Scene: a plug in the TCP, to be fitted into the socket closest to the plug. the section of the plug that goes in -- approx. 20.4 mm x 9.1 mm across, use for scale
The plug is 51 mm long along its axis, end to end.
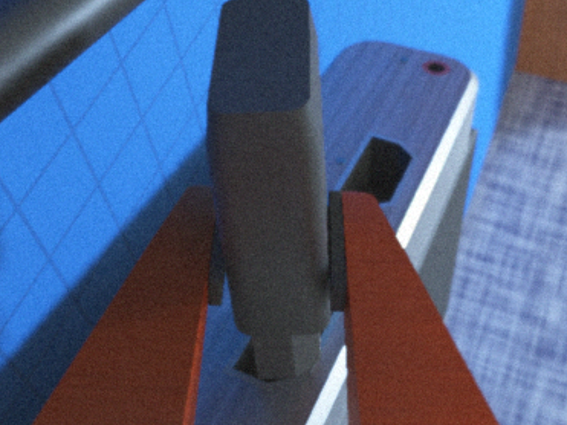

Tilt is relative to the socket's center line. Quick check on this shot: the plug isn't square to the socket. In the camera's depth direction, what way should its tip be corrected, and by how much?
Toward the camera, 4°
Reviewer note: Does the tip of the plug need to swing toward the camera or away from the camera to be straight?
The tip needs to swing 4° toward the camera.
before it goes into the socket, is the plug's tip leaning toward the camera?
no
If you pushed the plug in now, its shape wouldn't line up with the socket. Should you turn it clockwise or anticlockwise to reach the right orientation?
Turn it clockwise.
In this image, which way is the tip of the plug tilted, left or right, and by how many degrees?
Right, 5 degrees
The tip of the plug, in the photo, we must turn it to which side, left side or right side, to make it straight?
left
